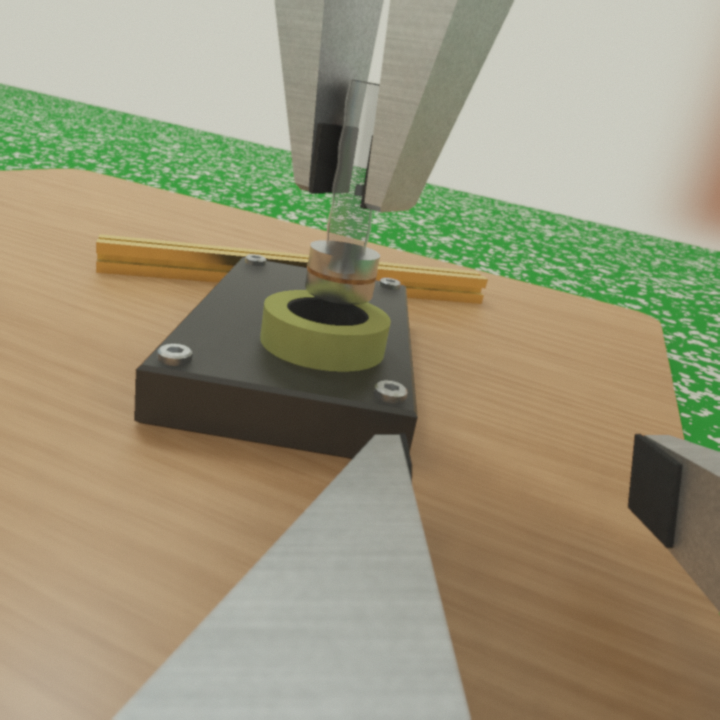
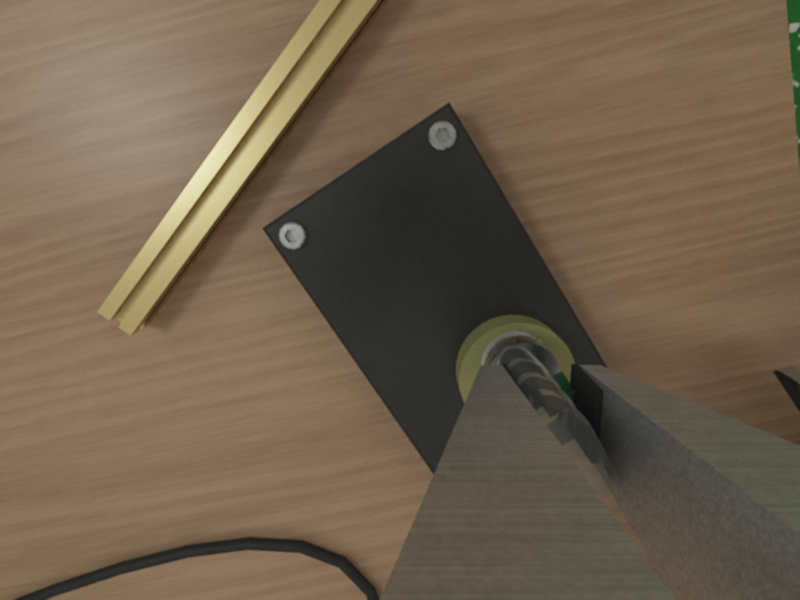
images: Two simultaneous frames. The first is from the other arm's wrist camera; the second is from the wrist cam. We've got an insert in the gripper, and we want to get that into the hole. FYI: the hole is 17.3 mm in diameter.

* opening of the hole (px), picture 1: [328, 310]
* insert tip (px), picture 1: [338, 293]
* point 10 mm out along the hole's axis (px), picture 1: [335, 266]
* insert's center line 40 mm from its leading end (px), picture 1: [368, 104]
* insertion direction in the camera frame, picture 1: [-0.17, 0.91, 0.38]
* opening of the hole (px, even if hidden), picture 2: [517, 379]
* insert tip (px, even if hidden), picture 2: [514, 362]
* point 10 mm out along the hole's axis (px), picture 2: [527, 395]
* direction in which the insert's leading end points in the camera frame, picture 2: [0.00, -0.21, 0.98]
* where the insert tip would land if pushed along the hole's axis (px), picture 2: [511, 358]
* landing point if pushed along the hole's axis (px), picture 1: [336, 304]
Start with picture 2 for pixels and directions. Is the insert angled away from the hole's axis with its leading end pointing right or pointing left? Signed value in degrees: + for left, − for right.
0.0
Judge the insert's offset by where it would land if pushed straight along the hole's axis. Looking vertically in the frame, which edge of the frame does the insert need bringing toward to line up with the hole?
The bottom edge
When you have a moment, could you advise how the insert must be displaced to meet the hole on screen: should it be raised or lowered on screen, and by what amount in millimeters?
Lowered, 5 mm
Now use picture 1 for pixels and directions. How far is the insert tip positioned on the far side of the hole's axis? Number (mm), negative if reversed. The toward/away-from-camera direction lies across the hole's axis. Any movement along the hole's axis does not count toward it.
5
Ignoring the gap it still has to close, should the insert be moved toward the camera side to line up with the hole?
Yes
